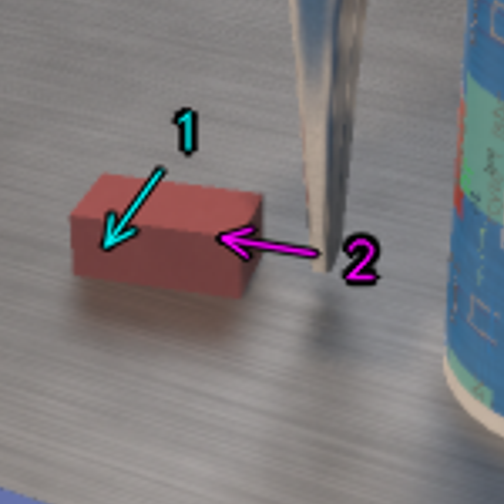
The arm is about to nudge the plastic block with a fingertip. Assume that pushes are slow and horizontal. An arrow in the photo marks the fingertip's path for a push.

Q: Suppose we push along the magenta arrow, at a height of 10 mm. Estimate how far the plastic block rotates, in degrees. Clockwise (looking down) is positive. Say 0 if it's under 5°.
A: 0
